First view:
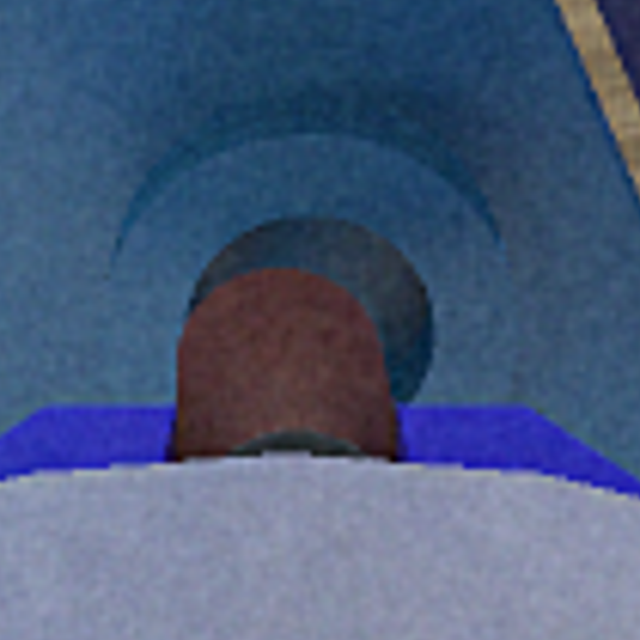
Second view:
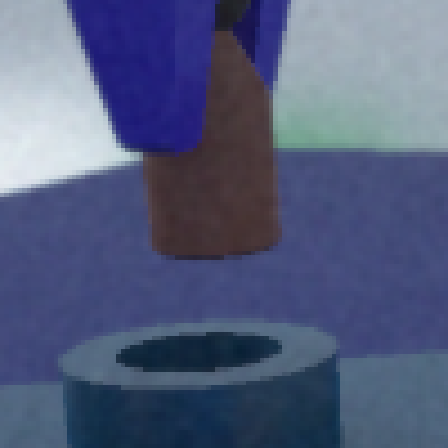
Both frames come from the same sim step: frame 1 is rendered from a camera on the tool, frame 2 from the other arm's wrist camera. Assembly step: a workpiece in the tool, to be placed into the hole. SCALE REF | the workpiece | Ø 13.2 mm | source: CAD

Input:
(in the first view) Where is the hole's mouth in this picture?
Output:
x=309, y=334

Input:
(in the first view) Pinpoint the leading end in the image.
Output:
x=278, y=362

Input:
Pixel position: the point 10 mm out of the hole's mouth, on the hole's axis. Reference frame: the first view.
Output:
x=311, y=390

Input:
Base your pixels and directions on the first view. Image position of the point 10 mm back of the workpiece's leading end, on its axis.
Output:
x=284, y=424

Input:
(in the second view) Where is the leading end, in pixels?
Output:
x=217, y=246

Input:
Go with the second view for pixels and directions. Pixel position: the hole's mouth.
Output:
x=199, y=351

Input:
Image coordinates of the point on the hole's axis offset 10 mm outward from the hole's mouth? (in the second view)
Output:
x=191, y=253

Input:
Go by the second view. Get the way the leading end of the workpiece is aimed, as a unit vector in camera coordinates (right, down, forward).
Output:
[0.06, 0.91, 0.41]

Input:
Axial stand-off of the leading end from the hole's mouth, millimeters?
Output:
10.3 mm

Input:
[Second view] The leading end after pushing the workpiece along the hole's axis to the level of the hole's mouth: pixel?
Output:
x=224, y=347

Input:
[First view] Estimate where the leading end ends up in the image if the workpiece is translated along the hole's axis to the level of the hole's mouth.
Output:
x=279, y=306

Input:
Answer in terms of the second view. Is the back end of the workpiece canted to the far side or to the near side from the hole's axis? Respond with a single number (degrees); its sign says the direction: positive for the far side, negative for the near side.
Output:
-2
